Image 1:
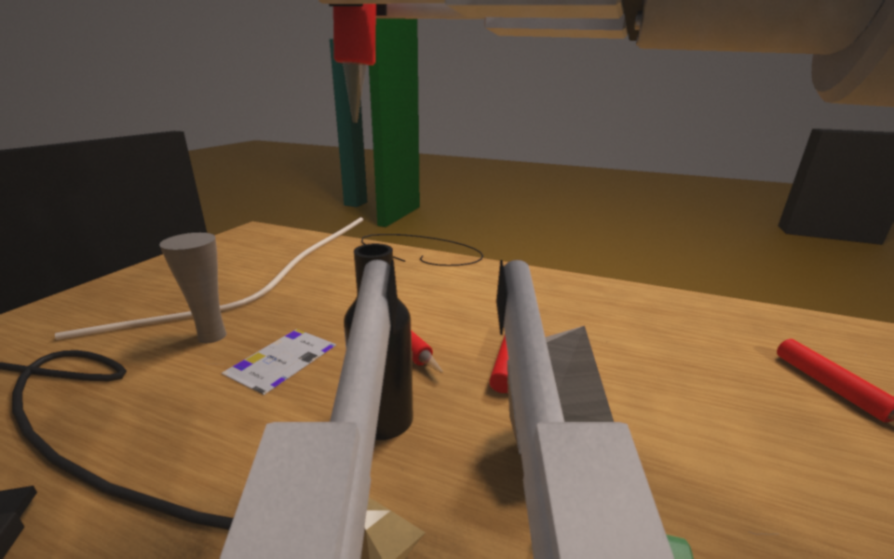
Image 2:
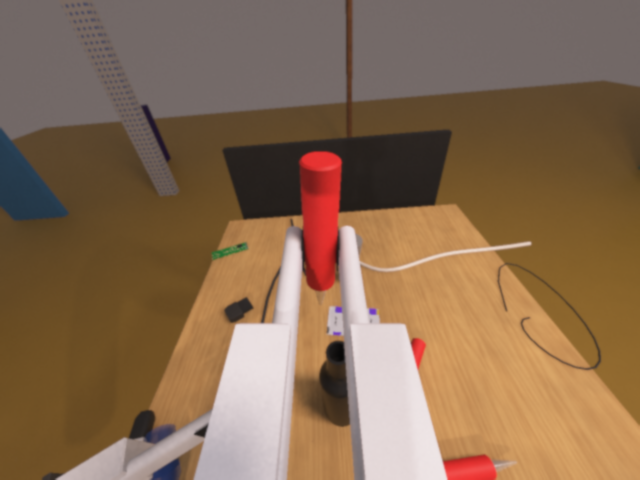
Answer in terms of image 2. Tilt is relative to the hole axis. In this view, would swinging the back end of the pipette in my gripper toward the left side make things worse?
No
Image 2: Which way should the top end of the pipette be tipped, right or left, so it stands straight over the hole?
It should be tipped left.
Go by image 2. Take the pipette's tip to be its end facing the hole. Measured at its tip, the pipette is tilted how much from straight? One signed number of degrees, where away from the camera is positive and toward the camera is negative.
+2°
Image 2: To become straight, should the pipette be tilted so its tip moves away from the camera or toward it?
It should be tilted so its tip moves toward the camera.
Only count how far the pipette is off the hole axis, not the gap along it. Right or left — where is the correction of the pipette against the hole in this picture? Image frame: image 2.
Right
